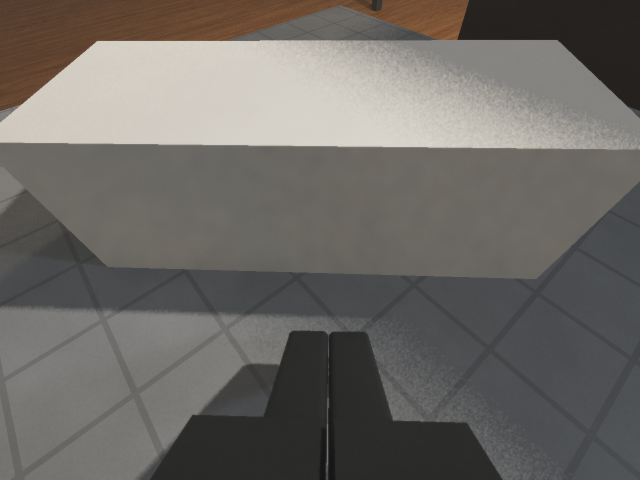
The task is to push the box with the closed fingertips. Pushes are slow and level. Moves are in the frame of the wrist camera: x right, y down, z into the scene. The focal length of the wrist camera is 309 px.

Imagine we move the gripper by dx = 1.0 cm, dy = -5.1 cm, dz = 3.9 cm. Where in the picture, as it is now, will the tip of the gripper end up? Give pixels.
[348, 204]

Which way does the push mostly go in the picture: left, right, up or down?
up

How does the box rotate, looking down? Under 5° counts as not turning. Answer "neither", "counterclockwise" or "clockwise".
counterclockwise

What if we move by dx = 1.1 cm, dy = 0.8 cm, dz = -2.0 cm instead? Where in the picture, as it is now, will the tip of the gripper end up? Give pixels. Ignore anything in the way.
[373, 408]
